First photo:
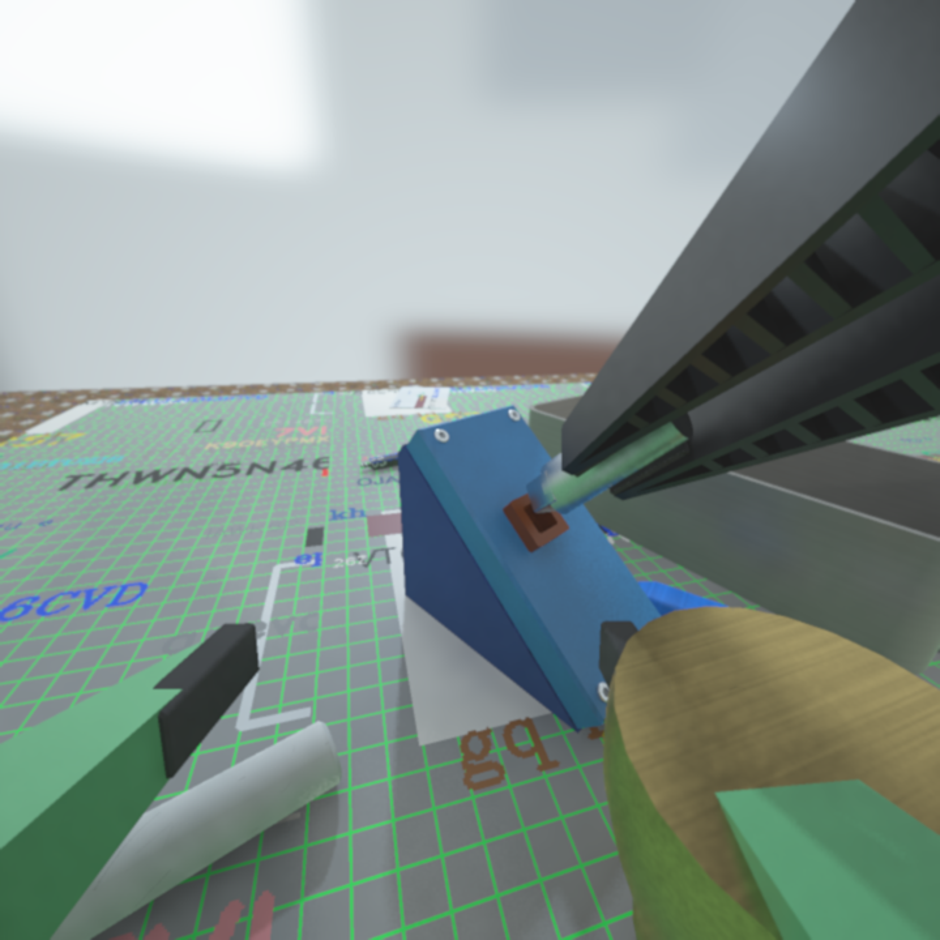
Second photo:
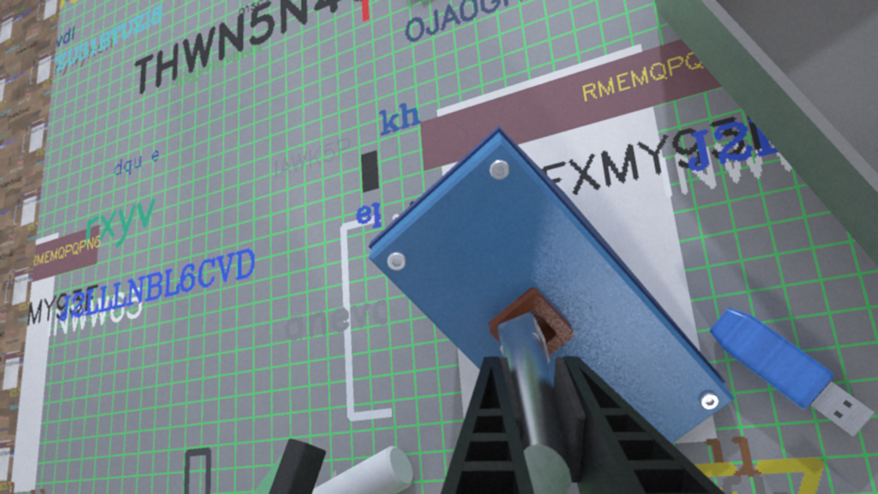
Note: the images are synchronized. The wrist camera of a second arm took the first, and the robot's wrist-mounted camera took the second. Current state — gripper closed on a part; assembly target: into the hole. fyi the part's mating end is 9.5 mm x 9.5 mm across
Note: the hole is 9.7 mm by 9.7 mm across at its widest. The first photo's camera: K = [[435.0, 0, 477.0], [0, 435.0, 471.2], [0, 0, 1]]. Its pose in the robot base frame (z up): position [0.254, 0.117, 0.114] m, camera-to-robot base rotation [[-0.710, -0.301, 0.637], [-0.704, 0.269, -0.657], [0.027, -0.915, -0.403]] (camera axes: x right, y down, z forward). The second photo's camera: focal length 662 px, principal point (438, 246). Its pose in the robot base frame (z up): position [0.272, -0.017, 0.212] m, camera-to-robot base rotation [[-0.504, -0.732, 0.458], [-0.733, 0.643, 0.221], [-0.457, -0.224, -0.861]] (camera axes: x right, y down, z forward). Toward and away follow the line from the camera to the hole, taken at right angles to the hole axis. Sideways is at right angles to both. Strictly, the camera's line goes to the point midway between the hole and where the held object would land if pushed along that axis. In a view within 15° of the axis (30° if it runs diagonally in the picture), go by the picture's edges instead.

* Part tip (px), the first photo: (541, 497)
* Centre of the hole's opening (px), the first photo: (540, 515)
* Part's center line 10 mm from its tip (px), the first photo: (561, 484)
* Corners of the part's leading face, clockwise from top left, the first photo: (525, 485), (548, 483), (557, 510), (534, 513)
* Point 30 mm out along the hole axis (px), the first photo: (607, 465)
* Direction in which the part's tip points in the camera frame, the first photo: [-0.47, 0.42, 0.78]
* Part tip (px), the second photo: (521, 332)
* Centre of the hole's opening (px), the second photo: (531, 333)
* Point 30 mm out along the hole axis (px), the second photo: (546, 391)
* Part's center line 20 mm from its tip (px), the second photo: (529, 378)
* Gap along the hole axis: 5.1 mm
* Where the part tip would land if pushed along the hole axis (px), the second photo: (519, 324)
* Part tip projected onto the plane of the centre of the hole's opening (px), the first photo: (531, 505)
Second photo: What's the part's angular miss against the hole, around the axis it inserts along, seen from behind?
16.7 degrees clockwise
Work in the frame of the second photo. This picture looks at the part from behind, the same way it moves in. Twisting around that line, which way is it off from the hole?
Clockwise.
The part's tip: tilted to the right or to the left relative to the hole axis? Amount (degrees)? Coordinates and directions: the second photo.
Right, 1.3°
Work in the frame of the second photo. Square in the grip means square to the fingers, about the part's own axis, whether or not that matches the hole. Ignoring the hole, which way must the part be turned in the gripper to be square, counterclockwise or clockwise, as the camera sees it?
It must be turned clockwise in the gripper.
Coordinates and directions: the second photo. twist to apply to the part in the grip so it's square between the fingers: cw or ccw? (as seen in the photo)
cw
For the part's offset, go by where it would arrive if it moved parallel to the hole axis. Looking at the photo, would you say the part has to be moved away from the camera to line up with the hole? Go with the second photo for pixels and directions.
Yes
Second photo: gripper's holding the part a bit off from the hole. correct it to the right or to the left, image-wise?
to the right
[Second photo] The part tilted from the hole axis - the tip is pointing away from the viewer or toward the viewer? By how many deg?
Toward, 5.9°
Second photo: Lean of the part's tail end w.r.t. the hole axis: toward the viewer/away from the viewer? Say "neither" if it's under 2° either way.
Away
